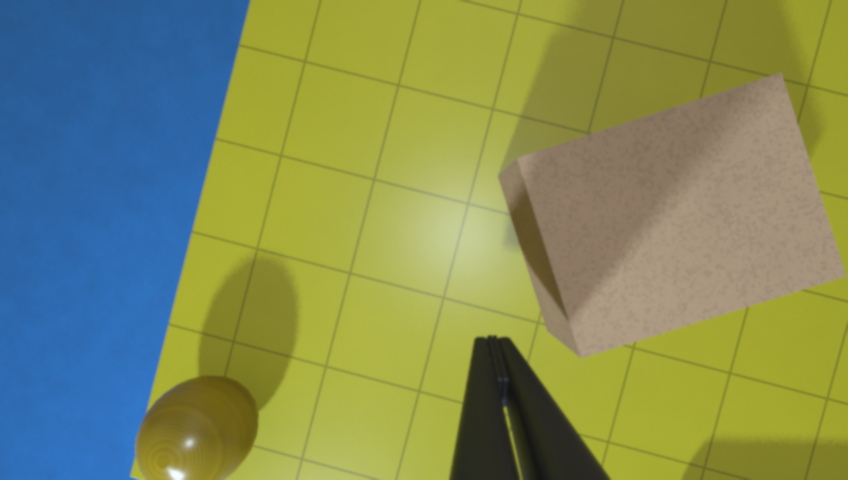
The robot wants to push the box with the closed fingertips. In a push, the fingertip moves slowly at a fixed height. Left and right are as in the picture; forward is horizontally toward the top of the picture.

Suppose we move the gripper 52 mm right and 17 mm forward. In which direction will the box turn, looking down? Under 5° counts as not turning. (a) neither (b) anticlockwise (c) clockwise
b

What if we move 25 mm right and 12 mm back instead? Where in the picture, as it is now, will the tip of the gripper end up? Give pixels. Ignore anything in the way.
(556, 380)

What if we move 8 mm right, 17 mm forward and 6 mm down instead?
(508, 300)
